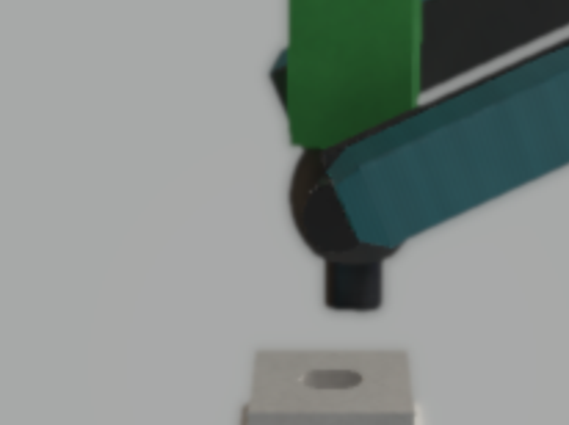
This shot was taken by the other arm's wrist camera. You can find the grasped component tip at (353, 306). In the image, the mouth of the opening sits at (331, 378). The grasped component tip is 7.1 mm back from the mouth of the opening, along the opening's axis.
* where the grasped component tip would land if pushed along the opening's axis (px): (352, 379)
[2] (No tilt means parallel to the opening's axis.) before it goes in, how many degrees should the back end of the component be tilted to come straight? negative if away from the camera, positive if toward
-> +6.4°
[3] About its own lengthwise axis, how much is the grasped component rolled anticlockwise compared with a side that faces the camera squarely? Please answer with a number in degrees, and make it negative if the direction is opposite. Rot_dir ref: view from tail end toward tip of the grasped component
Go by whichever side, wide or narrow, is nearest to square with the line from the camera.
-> -6.5
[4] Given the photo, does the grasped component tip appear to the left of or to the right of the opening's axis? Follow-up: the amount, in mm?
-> right, 2 mm
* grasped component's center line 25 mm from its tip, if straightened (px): (355, 21)
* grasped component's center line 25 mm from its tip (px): (356, 15)
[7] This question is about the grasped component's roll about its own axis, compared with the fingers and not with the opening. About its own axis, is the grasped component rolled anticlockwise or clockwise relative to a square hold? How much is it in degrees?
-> clockwise, 21.5 degrees
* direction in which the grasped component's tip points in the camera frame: [-0.01, 0.94, 0.34]
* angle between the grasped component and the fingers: 66.5 degrees
